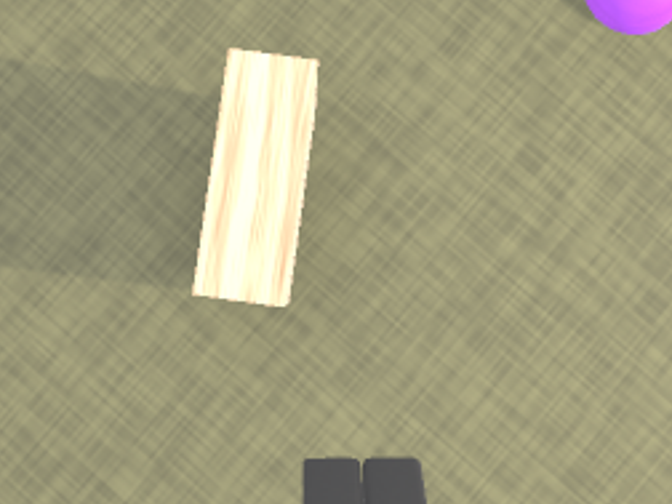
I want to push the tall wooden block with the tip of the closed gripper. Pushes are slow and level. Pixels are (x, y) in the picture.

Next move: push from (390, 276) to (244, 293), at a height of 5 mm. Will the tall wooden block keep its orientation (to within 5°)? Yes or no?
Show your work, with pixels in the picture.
In the picture, it goes mostly left.
The center of mass is at (262, 191). Projected to the push's height, it's at (267, 202).
The push's line passes below the center of mass.
Pushing left, below the center of mass, turns it clockwise.
Answer: No
